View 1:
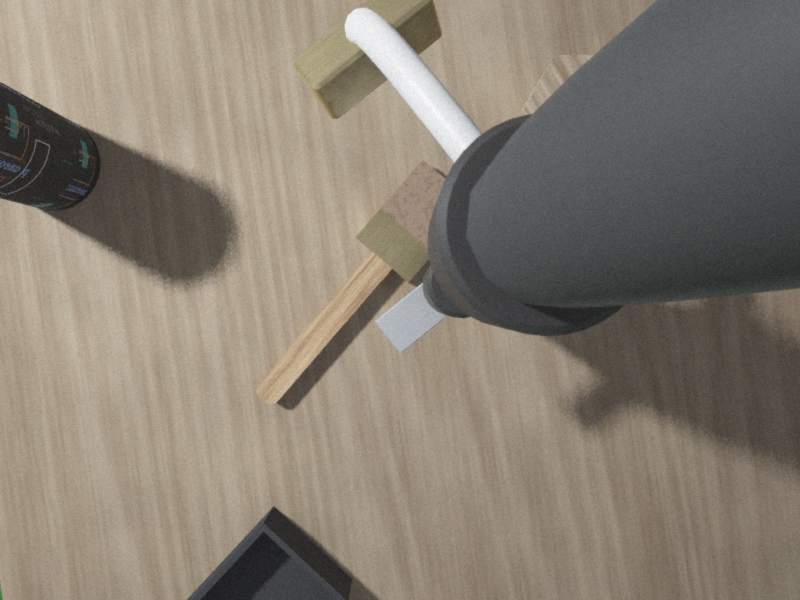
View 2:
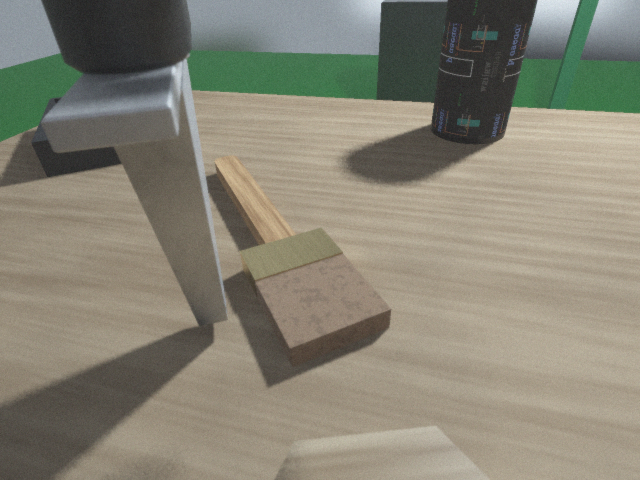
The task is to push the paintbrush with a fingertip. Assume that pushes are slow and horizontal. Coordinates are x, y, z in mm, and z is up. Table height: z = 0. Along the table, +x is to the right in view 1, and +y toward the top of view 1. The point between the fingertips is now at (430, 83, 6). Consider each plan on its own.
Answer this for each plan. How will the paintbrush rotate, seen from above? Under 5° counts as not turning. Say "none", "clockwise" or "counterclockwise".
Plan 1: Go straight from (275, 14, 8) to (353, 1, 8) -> counterclockwise
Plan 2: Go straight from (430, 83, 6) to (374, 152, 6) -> counterclockwise
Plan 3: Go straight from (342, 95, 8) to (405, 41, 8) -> counterclockwise
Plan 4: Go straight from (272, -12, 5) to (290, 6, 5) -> none
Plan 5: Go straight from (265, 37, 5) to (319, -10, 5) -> counterclockwise
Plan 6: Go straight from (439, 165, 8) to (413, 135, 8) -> none
